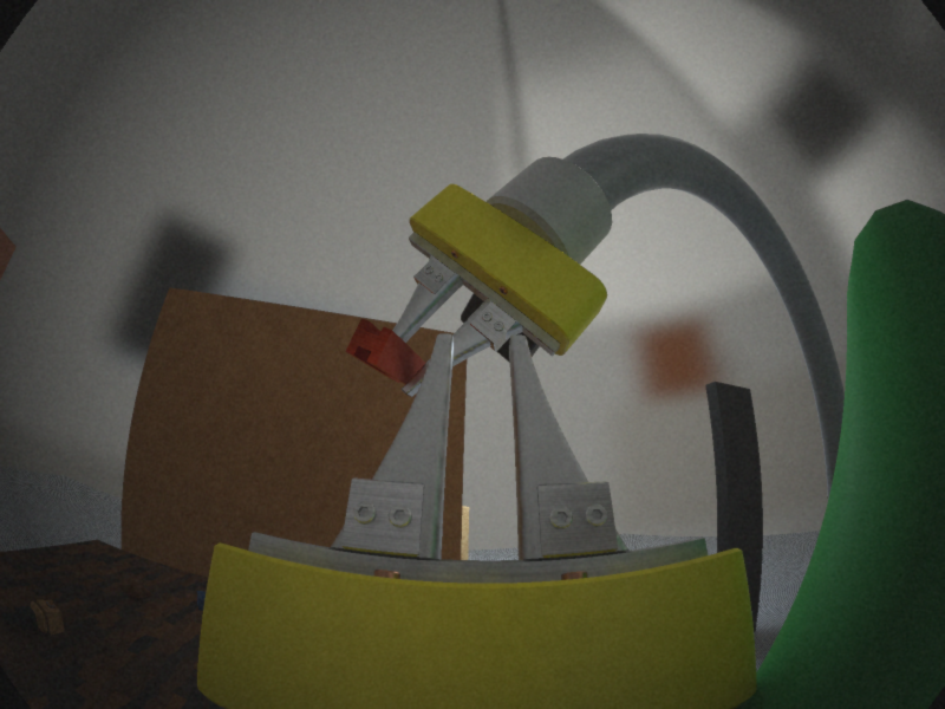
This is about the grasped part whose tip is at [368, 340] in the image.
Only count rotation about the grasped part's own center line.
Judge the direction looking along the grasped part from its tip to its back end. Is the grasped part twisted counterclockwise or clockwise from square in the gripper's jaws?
Counterclockwise
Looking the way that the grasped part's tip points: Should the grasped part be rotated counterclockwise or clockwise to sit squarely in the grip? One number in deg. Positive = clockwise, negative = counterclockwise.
-20
